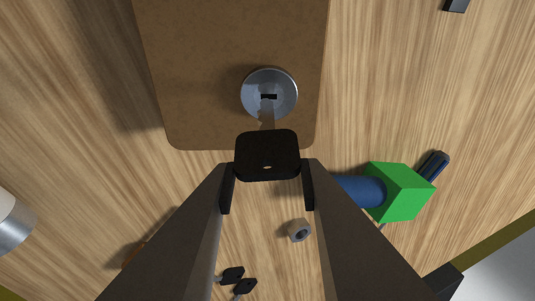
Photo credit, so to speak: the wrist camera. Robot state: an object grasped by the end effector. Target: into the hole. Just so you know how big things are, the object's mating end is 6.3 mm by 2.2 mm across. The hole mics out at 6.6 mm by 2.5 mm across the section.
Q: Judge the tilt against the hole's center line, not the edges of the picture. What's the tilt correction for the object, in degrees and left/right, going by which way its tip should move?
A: 2° right
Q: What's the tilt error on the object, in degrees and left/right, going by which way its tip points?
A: 2° left
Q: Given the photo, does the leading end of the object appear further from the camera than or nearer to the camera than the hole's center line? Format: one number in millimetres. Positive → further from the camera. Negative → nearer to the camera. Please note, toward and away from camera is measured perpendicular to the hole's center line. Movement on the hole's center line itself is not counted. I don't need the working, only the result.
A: +0.1
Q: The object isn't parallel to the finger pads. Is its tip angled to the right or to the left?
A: Left
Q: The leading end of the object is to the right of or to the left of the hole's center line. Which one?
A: Left
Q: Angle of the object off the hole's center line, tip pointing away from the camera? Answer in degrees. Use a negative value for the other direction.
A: -5
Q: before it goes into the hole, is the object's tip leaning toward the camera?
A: yes
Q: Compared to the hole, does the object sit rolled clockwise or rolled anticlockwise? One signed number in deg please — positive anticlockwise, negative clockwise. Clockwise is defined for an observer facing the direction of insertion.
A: +4
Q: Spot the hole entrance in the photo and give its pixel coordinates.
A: (268, 96)
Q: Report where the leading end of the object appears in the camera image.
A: (265, 100)
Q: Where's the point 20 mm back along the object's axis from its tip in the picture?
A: (266, 132)
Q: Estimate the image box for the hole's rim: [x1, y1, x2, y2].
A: [260, 93, 277, 99]
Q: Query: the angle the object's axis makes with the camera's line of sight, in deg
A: 33
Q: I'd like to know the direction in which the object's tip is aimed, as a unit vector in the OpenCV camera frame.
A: [-0.02, -0.67, 0.74]
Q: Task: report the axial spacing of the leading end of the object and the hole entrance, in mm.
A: 3.3
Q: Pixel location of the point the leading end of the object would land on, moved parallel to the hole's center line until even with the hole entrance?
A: (265, 96)
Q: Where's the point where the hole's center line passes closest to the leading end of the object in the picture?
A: (268, 100)
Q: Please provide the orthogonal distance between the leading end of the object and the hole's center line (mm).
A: 1.4
